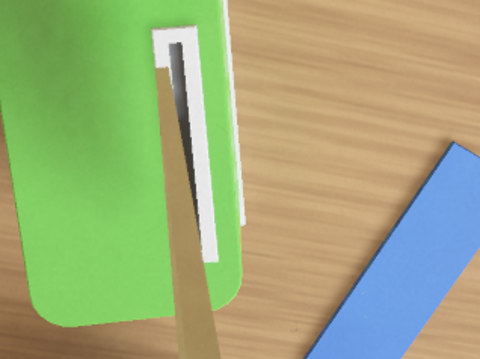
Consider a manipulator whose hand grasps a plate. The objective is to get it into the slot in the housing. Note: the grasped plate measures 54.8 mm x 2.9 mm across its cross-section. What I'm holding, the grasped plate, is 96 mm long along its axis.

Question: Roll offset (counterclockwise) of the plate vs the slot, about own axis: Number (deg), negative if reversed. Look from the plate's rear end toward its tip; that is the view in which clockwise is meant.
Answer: -1.4
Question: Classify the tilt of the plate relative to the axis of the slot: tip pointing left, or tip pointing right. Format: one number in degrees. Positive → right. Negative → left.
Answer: -7.3
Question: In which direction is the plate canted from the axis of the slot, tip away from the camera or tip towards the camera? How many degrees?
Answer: 1.7° away
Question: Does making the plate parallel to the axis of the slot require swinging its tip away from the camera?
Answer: no
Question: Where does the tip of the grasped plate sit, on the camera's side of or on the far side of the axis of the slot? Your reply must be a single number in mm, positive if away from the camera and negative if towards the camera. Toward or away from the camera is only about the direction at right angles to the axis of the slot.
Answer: +1.5
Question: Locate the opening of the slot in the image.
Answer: (185, 150)
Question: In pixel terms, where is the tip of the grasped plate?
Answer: (170, 184)
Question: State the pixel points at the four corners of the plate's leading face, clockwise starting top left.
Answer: (154, 67), (168, 66), (185, 292), (173, 295)
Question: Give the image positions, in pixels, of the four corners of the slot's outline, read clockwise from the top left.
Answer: (168, 43), (182, 42), (202, 250), (189, 251)
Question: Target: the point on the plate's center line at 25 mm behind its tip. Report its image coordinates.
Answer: (177, 241)
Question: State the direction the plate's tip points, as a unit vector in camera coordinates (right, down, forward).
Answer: [-0.21, -0.18, 0.96]
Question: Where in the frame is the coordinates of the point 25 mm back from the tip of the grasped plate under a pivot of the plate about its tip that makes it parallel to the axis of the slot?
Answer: (160, 243)
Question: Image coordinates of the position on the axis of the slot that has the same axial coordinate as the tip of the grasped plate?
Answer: (181, 179)
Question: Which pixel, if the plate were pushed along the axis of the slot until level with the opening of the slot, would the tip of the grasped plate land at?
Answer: (176, 154)
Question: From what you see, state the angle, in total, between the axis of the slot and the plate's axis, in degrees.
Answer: 7.5
